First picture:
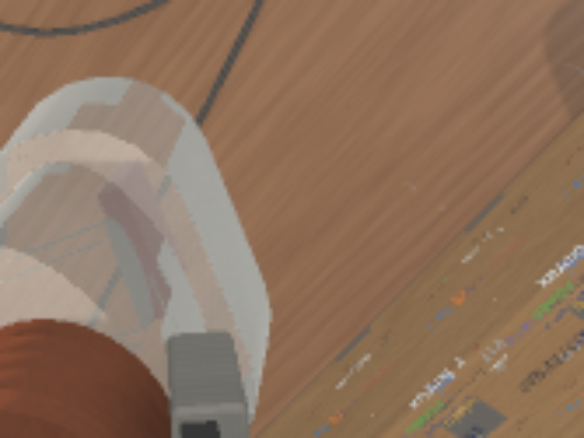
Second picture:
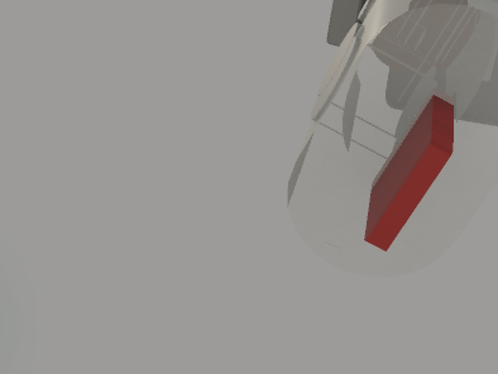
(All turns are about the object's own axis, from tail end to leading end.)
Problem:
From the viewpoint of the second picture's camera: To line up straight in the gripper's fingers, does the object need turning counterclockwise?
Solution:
yes

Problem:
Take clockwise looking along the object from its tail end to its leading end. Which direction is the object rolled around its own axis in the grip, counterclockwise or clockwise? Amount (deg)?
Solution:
counterclockwise, 19°
